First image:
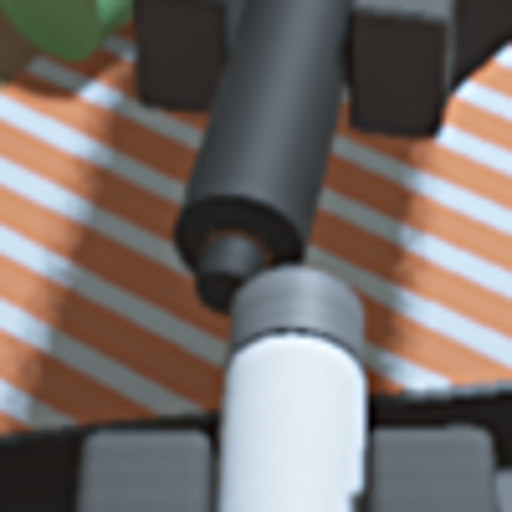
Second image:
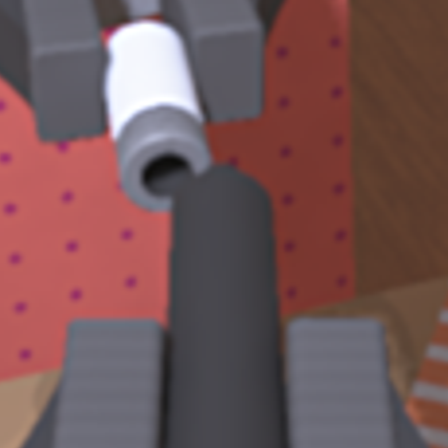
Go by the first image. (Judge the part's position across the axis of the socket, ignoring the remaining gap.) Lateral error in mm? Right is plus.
-6 mm
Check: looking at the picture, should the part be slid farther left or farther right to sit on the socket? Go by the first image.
Farther right
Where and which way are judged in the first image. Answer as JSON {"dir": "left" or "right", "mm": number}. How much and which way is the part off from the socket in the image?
{"dir": "left", "mm": 6}
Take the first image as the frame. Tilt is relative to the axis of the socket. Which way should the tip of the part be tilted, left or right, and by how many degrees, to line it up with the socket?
Right, 8 degrees
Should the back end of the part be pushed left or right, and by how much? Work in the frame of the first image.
Left, 8°
